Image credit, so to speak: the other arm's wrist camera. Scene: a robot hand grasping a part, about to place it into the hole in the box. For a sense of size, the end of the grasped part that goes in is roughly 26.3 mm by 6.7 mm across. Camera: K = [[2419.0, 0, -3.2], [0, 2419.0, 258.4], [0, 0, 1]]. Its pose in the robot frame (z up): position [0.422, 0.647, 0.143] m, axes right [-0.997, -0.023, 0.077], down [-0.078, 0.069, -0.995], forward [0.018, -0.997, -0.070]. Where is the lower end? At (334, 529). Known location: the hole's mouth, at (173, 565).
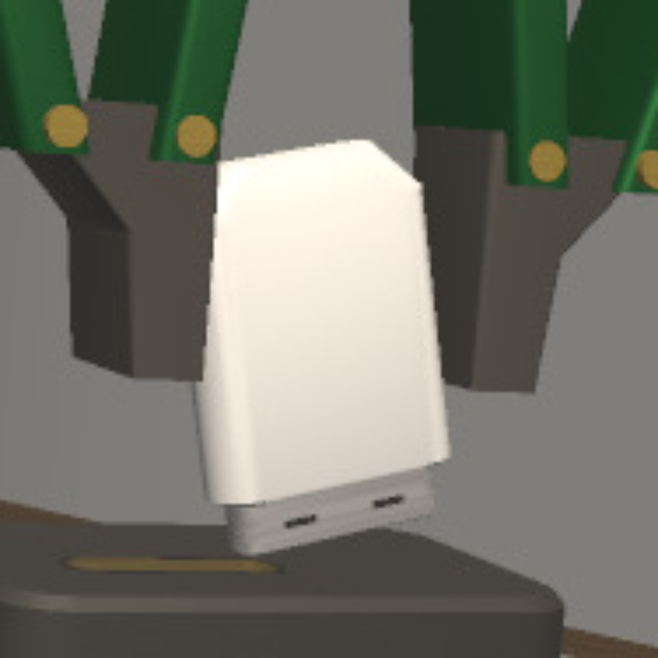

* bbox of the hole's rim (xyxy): [68, 558, 276, 572]
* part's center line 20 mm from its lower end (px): (315, 365)
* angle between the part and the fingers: 13 deg
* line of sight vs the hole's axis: 79 deg
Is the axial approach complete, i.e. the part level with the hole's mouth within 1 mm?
no
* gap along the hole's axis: 6.6 mm
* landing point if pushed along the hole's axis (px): (329, 585)
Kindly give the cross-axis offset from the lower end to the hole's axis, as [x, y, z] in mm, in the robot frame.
[18.4, -4.4, 0.0]
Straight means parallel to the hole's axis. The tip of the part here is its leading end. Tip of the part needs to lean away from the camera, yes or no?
No
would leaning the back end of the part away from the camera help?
yes
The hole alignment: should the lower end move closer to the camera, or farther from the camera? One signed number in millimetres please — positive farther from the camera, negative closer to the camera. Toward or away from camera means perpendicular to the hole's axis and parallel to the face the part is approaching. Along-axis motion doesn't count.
2.6
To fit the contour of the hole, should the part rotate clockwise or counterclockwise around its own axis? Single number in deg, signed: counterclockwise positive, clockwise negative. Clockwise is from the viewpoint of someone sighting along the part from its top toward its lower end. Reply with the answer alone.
0
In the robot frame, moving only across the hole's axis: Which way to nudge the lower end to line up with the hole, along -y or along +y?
-y
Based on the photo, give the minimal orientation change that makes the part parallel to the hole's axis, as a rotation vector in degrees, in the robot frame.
[5, -12, 0]
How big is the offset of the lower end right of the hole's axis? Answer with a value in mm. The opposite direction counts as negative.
18.7
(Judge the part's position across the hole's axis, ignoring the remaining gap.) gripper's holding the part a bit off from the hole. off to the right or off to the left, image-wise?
to the right
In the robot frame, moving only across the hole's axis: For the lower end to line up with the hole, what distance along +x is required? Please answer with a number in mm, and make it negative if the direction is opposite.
18.4
